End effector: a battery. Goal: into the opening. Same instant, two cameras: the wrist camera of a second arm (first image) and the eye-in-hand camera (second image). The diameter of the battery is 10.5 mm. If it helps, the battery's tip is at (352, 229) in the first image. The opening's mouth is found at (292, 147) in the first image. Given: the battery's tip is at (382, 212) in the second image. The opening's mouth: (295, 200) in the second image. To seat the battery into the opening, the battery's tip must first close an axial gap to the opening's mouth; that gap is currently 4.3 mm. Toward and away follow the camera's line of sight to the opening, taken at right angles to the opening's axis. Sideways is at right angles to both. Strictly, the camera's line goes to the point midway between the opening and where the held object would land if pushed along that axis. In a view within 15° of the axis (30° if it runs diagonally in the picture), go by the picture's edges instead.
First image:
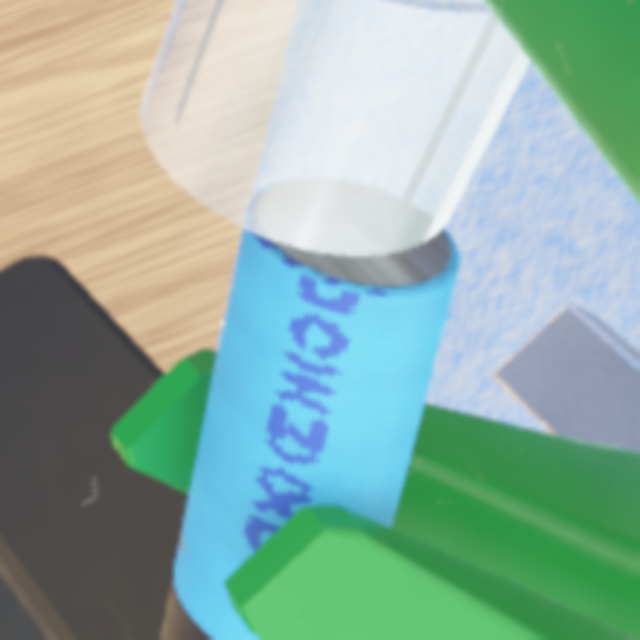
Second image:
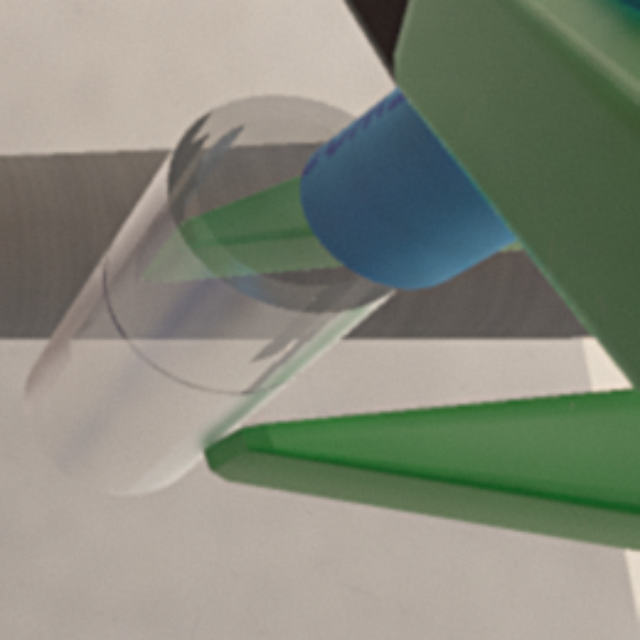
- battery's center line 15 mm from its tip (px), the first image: (306, 425)
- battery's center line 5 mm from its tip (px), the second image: (429, 180)
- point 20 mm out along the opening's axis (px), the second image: (418, 58)
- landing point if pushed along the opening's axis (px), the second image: (356, 237)
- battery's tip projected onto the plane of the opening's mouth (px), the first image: (376, 177)
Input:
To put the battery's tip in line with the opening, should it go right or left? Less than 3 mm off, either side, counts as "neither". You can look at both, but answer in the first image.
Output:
left
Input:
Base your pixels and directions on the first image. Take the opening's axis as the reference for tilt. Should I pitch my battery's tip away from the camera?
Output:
No.
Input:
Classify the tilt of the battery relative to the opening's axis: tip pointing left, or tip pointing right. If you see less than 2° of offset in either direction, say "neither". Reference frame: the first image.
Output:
left
